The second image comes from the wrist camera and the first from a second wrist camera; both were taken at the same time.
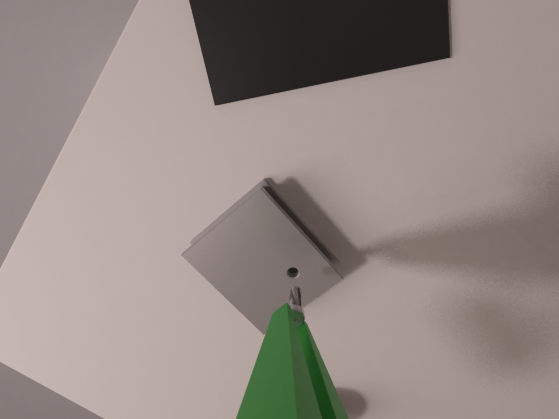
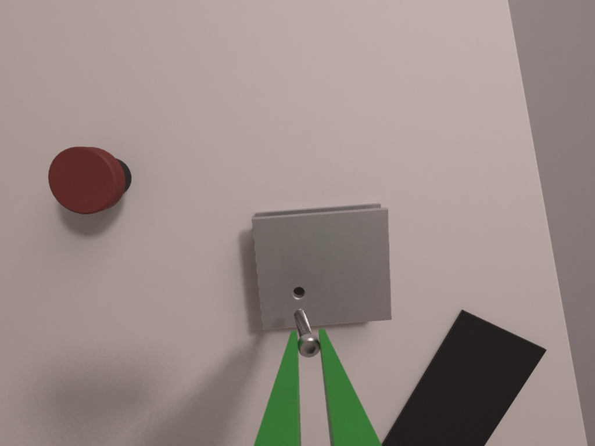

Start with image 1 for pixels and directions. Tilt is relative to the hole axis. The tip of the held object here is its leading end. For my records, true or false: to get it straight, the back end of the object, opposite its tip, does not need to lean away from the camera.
False
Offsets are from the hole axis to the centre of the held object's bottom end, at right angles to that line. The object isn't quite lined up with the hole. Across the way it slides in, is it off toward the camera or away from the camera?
toward
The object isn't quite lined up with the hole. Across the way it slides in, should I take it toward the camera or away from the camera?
away
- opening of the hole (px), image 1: (293, 273)
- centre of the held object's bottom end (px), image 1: (295, 291)
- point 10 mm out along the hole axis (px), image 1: (292, 282)
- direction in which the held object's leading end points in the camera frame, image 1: [0.07, -0.18, 0.98]
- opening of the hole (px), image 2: (298, 292)
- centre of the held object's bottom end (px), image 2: (299, 314)
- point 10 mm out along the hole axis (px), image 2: (299, 300)
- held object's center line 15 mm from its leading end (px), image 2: (304, 330)
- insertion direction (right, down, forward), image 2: [-0.01, -0.18, 0.98]
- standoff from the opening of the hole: 2.20 cm
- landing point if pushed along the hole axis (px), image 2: (299, 297)
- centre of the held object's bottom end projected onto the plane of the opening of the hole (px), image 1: (296, 270)
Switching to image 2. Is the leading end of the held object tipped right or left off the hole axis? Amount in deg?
7° left
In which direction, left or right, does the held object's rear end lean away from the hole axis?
right
